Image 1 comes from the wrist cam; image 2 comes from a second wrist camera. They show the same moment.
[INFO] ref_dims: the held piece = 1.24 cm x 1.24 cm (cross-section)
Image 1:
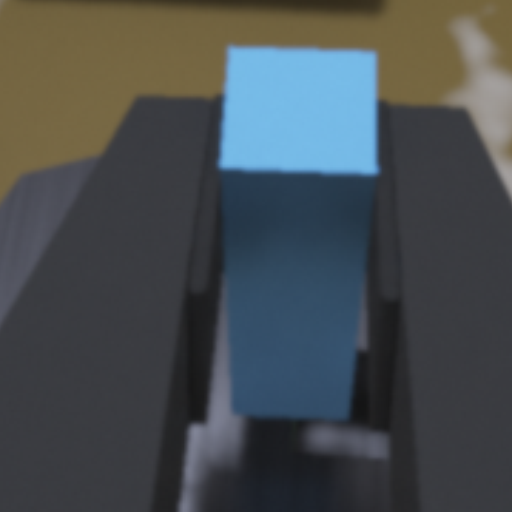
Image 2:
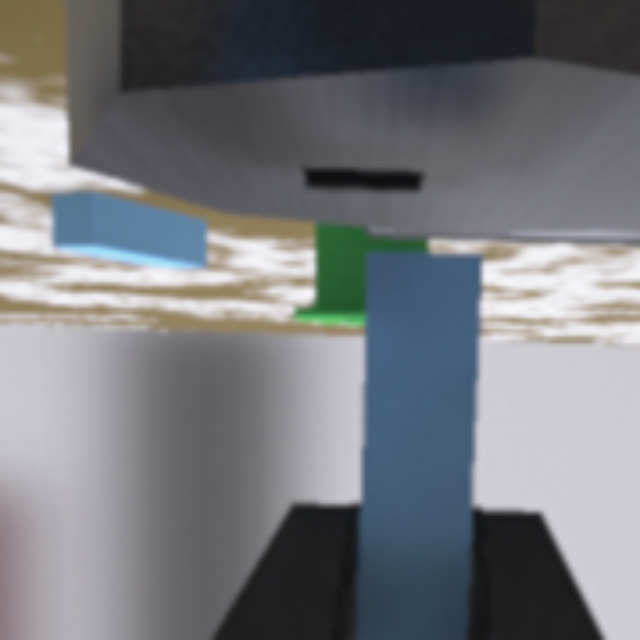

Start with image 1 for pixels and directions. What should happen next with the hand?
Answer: Turn the held piece 2° clockwise, as seen from its rear end. Move the held piece 7.3 mm right. Then slide it straight in.
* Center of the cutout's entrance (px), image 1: [354, 401]
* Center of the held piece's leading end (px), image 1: [291, 364]
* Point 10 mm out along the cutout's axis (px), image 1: [359, 360]
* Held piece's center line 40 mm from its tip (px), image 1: [298, 152]
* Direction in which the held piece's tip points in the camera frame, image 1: [0.00, 0.57, 0.82]
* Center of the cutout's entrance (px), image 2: [362, 181]
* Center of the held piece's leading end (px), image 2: [425, 260]
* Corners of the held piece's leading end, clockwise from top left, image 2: [367, 251], [483, 254], [477, 268], [372, 265]
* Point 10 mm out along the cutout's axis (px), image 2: [359, 273]
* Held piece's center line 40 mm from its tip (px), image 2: [412, 609]
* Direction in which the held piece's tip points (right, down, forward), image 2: [0.03, -0.99, -0.15]
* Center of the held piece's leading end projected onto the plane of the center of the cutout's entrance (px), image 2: [428, 182]
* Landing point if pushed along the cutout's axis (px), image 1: [290, 399]
